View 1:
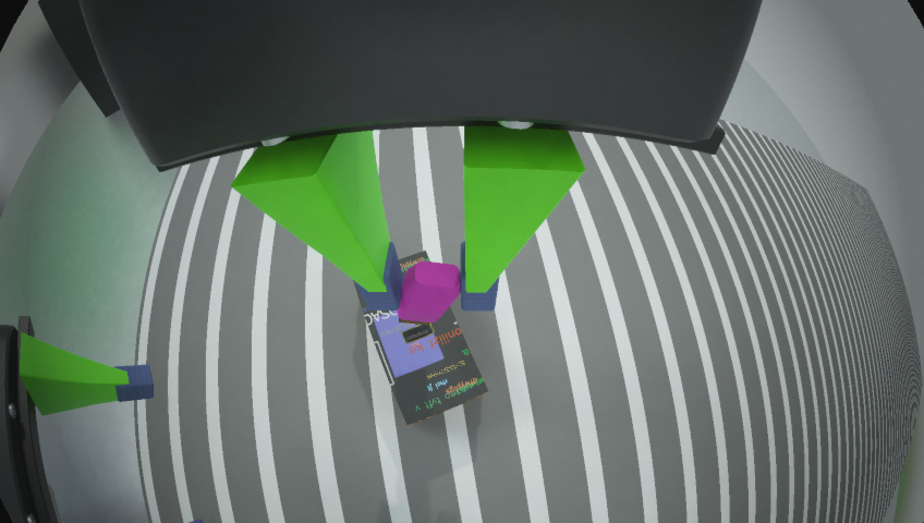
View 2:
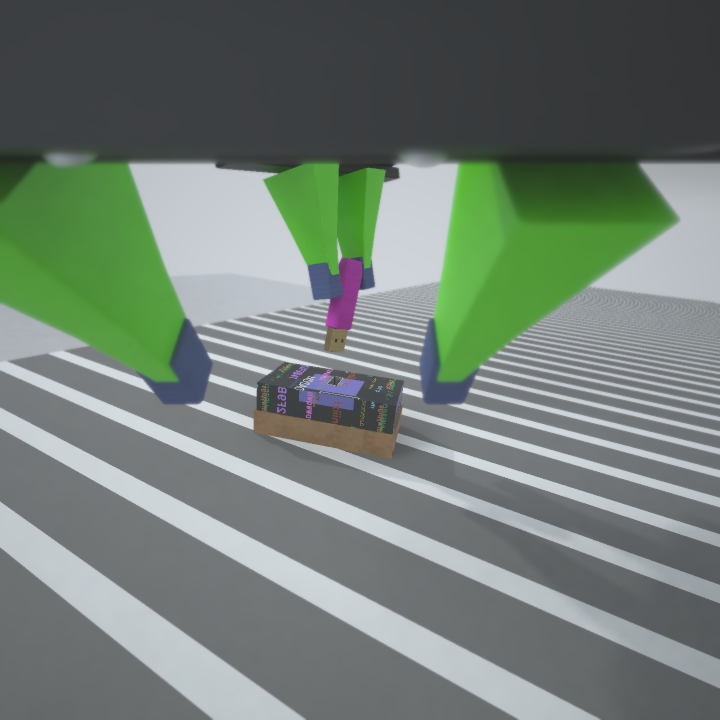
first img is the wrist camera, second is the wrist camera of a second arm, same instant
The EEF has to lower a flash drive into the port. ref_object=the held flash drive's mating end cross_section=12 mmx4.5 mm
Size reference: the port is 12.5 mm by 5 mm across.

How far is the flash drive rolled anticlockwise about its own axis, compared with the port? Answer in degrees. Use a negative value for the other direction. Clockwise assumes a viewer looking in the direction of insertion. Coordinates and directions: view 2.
-25
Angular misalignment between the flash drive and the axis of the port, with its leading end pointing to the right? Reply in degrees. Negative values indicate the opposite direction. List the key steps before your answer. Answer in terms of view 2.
Leading end at (333, 350)
30 mm back along its center line: (345, 293)
If it were straight, that would be at (338, 292)
The difference has a component of 7.0 px to the right
At about 1.99 px/mm, that's 7.0 / 1.99 = 3.5 mm
Its tail end leans asin(3.5 / 30) = 7° that way, so its leading end points to the left
=> -7
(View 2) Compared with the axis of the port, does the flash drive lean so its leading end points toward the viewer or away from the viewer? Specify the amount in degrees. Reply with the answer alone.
Toward, 7 deg
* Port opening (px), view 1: (417, 332)
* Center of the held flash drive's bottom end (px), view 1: (414, 318)
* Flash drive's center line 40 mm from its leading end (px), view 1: (432, 283)
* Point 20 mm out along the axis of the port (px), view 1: (415, 321)
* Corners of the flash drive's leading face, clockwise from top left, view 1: (399, 311), (429, 314), (429, 325), (398, 322)
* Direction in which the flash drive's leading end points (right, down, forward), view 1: [-0.28, 0.36, 0.89]
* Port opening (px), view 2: (335, 380)
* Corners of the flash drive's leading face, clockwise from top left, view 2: (323, 349), (337, 349), (344, 351), (329, 351)
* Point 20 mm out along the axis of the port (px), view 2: (338, 344)
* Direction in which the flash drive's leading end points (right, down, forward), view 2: [-0.20, 0.97, 0.16]
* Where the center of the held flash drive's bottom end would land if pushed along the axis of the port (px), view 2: (331, 380)
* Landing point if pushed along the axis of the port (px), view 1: (416, 328)
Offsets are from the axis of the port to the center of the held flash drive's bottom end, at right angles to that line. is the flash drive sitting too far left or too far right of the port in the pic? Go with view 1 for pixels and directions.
too far left
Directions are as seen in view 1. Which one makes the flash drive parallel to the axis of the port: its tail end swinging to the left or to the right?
Left
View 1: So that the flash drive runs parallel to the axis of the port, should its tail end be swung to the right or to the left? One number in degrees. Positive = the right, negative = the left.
-10
